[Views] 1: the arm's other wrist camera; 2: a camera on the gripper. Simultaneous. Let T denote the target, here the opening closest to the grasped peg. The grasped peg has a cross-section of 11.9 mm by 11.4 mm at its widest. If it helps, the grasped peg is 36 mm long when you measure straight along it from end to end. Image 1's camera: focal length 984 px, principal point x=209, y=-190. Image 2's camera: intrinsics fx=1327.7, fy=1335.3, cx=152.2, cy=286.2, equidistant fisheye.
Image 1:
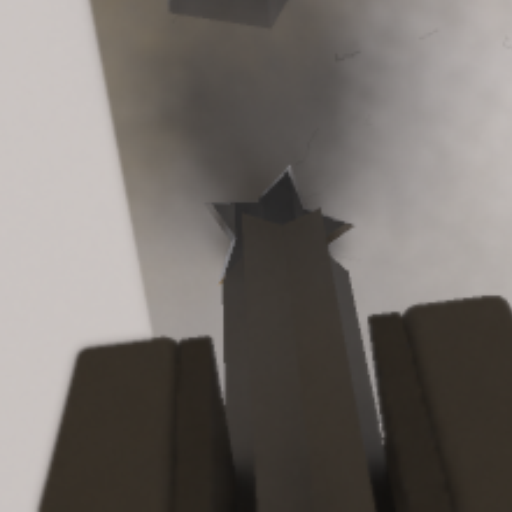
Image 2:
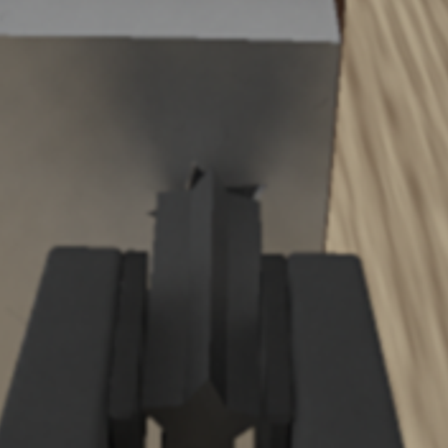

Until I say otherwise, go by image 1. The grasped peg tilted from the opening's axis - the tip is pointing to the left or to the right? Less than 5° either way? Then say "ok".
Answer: ok

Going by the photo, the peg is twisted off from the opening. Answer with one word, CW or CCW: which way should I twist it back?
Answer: CCW

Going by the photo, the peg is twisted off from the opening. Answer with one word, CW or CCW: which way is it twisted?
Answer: CW

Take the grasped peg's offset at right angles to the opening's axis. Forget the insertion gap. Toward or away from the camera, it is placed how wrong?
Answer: Too far away from the camera

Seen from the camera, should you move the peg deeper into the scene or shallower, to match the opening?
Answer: Shallower
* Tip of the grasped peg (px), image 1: x=284, y=257
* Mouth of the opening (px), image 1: x=275, y=236
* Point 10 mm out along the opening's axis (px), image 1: x=282, y=312
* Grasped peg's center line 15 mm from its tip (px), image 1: x=298, y=384
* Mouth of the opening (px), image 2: x=212, y=214
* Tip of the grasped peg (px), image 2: x=207, y=210
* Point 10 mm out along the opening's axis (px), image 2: x=211, y=266
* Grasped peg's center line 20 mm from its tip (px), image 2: x=204, y=320
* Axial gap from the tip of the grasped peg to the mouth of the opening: 1.3 mm
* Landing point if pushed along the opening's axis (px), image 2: x=207, y=204
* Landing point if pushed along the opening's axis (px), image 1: x=283, y=248
